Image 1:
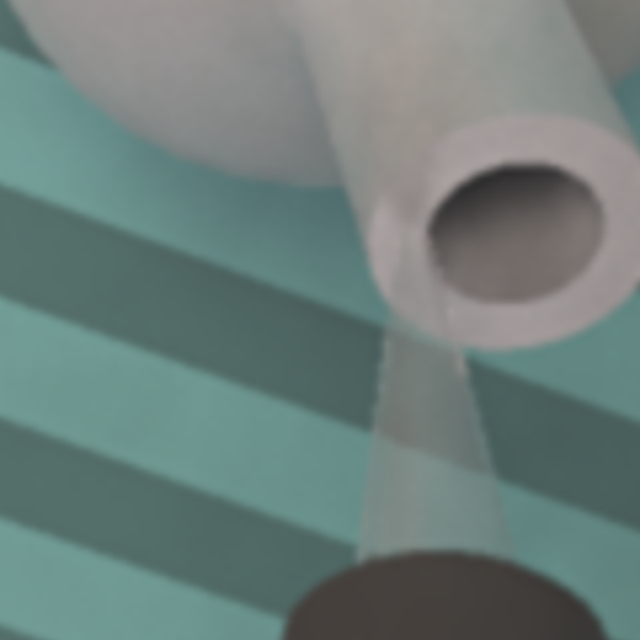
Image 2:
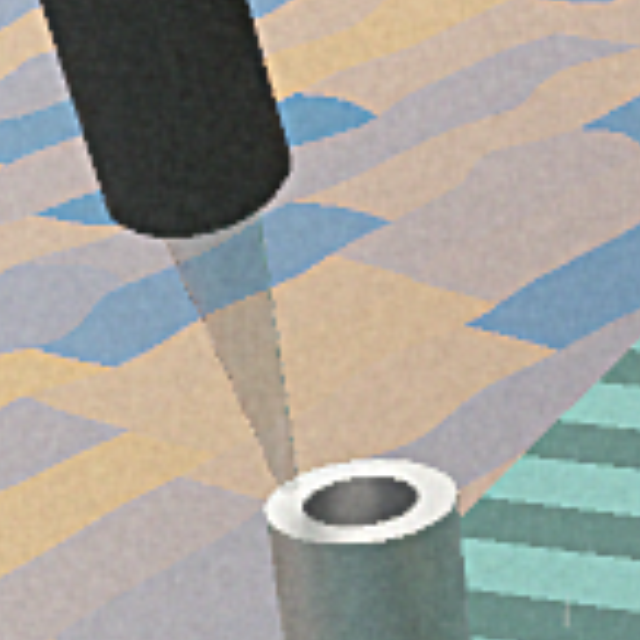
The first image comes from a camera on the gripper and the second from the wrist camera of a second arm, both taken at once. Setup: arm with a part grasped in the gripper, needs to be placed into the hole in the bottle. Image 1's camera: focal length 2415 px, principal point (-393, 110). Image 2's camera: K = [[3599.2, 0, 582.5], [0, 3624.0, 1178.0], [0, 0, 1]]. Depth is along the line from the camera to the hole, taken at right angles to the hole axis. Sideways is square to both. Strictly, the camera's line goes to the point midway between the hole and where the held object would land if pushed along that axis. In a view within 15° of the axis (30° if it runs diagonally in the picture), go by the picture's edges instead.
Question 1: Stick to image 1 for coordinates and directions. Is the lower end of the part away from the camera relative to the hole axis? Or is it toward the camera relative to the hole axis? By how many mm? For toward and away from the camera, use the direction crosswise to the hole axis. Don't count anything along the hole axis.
toward, 3 mm

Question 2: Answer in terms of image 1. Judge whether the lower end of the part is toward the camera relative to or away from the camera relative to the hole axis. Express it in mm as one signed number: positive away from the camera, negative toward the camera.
-3

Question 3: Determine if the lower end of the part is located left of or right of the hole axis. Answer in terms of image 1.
left

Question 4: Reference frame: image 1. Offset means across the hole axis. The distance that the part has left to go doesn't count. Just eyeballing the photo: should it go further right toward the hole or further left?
It should go further right.

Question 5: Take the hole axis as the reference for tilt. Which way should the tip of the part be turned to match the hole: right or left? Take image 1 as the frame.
Left

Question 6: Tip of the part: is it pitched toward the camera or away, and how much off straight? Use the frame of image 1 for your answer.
Toward, 7°

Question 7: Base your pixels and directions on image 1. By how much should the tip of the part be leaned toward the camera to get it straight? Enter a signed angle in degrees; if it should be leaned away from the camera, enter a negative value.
-7°
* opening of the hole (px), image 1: (514, 234)
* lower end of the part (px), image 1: (414, 241)
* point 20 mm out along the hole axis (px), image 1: (596, 435)
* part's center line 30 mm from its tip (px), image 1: (441, 631)
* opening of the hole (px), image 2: (361, 501)
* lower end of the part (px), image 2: (289, 486)
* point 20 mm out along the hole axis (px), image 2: (336, 291)
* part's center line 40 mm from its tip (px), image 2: (171, 90)
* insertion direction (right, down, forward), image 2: [0.07, 0.81, 0.58]
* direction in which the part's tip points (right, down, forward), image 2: [0.19, 0.69, 0.70]
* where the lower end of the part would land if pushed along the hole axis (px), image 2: (291, 503)
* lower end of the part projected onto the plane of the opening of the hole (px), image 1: (409, 226)
